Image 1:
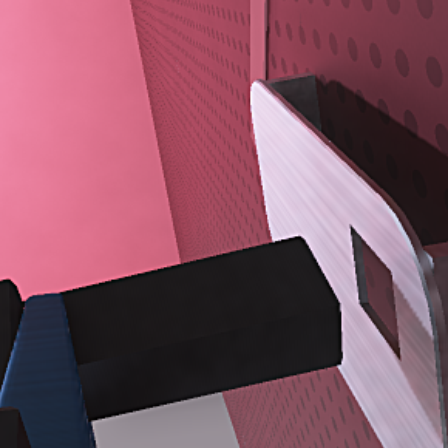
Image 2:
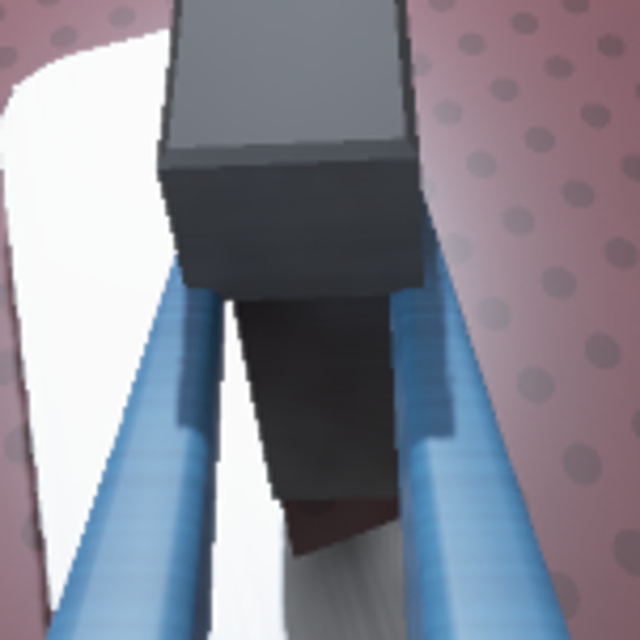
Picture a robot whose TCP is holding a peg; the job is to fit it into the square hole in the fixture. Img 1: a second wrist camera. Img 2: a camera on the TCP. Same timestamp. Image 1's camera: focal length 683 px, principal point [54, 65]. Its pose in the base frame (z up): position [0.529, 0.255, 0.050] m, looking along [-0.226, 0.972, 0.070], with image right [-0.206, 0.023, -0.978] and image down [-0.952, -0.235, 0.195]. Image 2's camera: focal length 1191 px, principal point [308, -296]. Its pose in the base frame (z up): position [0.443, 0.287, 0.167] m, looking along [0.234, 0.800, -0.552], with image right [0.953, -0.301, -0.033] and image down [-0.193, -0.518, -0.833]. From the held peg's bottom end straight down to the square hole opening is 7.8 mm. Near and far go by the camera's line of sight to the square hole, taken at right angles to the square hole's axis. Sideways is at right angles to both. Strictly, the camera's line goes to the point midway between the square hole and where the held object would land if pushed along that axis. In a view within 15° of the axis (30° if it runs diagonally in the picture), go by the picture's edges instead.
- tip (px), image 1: [323, 297]
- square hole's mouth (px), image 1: [374, 289]
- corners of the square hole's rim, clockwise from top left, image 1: [349, 223], [391, 272], [401, 362], [359, 303]
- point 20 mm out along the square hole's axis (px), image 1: [246, 311]
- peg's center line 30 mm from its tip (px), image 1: [137, 340]
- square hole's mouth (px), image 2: [337, 465]
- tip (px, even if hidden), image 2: [335, 431]
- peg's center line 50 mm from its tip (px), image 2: [303, 178]
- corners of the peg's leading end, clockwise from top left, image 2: [279, 374], [388, 370], [394, 493], [277, 496]
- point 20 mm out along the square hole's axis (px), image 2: [333, 375]
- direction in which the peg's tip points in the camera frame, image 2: [0.07, 0.81, 0.59]
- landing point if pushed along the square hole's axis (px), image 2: [336, 464]
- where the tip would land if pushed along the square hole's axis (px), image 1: [373, 289]

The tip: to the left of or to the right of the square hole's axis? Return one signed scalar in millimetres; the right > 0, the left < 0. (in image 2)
0

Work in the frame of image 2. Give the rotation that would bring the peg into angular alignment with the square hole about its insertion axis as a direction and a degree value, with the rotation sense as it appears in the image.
anticlockwise 18 deg

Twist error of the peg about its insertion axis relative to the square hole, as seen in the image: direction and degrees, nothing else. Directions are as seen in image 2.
clockwise 18°

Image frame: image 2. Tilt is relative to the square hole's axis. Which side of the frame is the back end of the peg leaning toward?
Left

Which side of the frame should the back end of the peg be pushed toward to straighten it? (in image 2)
Right

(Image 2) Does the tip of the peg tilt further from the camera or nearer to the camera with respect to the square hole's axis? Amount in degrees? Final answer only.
further, 2 degrees

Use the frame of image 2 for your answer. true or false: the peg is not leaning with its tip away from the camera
false
